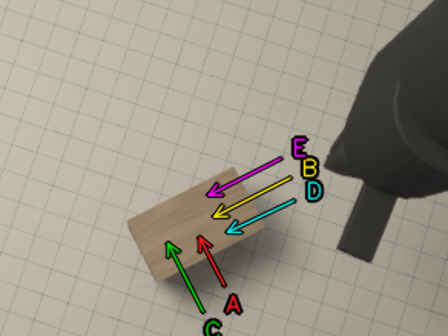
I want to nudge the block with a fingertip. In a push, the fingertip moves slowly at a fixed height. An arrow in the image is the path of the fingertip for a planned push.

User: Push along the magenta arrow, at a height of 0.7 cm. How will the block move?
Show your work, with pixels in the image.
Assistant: The push goes from [281, 158] to [208, 195].
In the image, it goes mostly left.
The center of mass is at [192, 227].
The push's line passes above the center of mass.
Pushing left, above the center of mass, turns it counterclockwise.
Answer: It slides, and turns counterclockwise by about 15° (seen from above).
